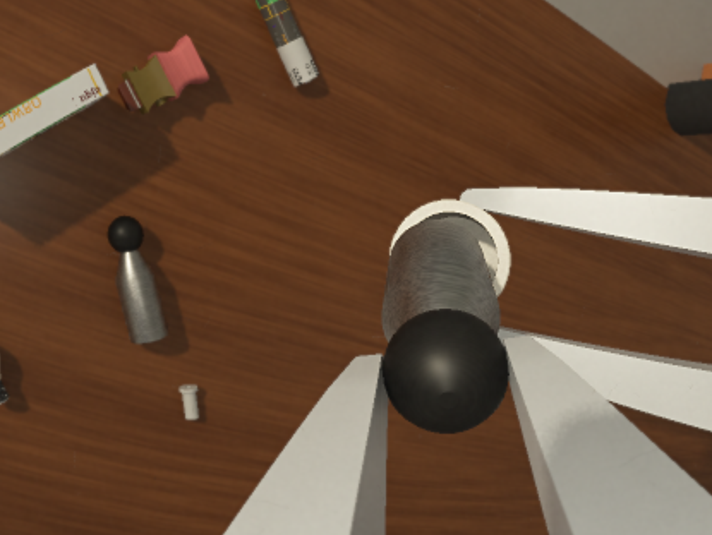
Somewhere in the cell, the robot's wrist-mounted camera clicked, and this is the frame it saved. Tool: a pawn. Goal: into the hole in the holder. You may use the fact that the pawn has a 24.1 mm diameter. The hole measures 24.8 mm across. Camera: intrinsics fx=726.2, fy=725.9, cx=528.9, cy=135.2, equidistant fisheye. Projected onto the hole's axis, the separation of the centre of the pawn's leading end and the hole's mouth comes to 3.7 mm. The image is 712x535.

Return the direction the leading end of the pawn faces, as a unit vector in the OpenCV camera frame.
[-0.15, -0.12, 0.98]
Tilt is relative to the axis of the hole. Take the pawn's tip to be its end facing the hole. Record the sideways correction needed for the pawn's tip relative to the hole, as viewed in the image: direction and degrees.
Right, 6°
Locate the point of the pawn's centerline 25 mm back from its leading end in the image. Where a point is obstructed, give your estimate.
(439, 299)
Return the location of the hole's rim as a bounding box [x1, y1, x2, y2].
[401, 211, 497, 308]
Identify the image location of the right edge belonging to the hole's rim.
(498, 260)
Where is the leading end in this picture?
(436, 265)
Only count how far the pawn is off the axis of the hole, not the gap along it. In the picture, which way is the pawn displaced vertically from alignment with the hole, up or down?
Down
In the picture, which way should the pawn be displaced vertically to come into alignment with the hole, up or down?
Up
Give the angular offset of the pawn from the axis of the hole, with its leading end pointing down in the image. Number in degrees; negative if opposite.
-17
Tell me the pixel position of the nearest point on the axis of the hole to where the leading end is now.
(448, 259)
